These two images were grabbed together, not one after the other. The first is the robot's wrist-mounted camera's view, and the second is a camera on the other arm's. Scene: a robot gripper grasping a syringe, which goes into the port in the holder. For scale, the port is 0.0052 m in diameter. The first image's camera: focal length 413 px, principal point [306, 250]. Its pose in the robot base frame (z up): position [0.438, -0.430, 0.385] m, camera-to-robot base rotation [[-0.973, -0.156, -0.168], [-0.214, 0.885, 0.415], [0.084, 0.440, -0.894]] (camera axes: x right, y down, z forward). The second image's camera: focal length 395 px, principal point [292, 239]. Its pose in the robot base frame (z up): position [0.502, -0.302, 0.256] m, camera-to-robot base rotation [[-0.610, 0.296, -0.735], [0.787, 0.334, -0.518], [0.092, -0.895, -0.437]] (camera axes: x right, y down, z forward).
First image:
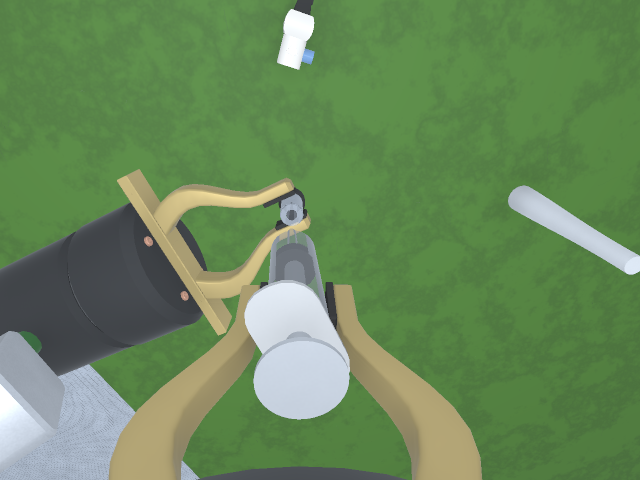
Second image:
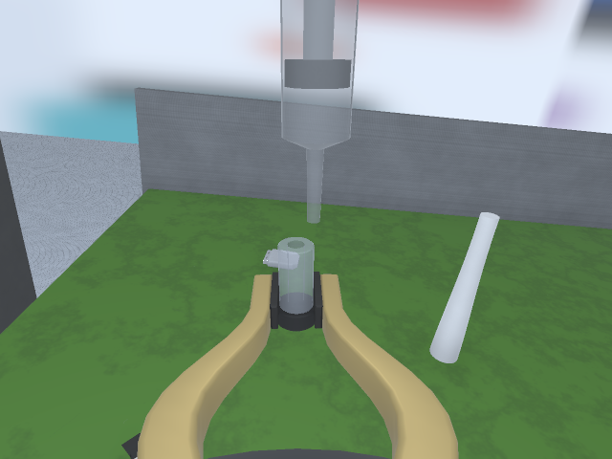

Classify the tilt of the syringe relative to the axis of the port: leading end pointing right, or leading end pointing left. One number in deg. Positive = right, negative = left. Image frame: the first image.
-1
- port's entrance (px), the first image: [291, 215]

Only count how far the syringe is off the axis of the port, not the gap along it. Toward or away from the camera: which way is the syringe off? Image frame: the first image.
Away from the camera

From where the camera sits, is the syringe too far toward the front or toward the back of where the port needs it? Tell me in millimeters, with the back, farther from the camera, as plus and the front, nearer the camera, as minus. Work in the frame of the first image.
+5.6 mm
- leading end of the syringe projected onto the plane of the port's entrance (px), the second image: [313, 248]
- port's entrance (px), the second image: [295, 244]

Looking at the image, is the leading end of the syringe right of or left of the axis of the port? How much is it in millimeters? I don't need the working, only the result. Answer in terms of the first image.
0.1 mm right

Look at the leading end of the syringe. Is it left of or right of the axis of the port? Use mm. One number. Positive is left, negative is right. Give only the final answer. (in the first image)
-0.1
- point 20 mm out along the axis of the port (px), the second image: [295, 180]
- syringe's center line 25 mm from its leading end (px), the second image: [315, 131]
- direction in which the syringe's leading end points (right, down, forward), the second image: [0.00, 0.90, 0.43]
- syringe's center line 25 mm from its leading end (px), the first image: [293, 252]
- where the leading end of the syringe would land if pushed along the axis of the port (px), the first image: [291, 226]
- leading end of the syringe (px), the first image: [291, 232]
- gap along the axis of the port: 8.8 mm
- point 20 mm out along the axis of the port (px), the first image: [291, 228]
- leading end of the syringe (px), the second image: [313, 220]
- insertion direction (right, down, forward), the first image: [-0.03, -0.36, 0.93]
